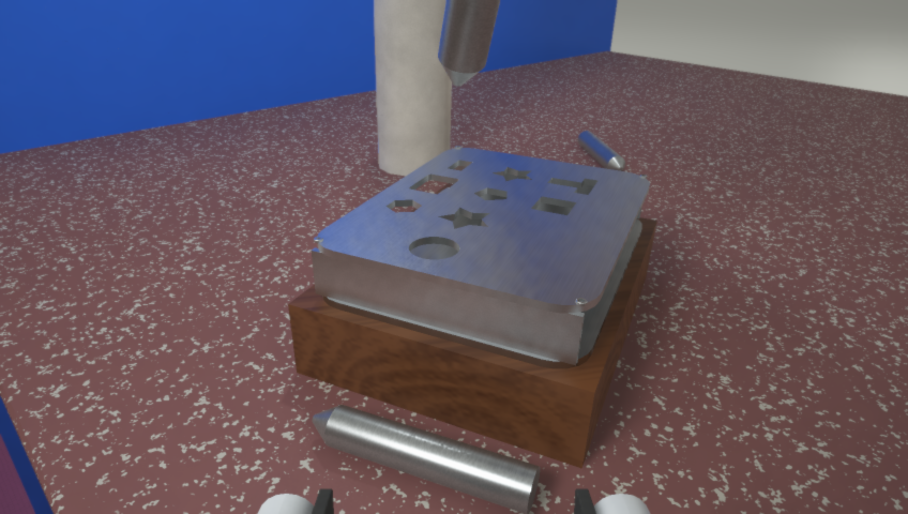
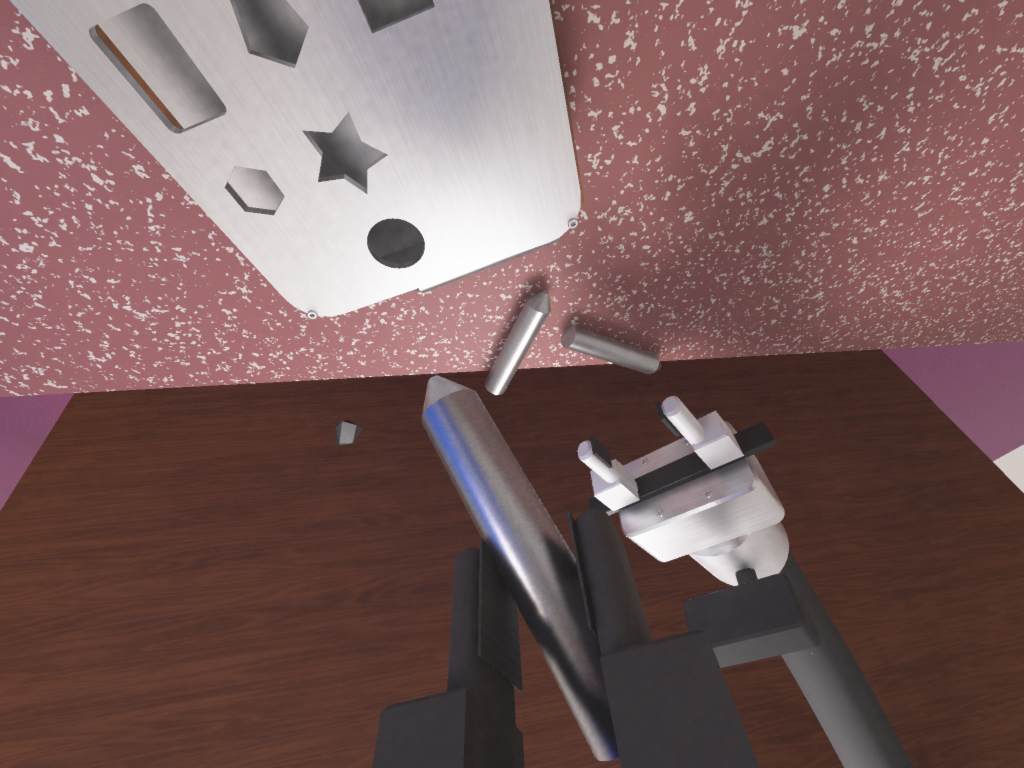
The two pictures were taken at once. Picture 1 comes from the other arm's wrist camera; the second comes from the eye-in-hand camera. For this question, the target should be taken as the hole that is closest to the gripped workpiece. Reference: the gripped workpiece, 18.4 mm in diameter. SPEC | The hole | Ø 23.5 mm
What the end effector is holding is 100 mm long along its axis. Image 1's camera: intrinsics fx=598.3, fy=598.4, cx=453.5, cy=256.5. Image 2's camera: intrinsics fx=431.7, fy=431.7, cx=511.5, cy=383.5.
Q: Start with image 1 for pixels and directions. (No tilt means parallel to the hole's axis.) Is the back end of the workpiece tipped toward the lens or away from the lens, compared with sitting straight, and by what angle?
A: Toward the lens, 24°
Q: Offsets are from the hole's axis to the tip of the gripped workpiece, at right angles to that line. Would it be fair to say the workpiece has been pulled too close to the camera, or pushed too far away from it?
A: pulled
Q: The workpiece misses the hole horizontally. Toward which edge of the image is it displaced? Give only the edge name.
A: right
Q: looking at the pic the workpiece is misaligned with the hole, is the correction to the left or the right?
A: to the left
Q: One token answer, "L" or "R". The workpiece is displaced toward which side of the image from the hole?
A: R
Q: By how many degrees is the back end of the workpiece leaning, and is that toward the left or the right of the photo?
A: 8°, toward the right.
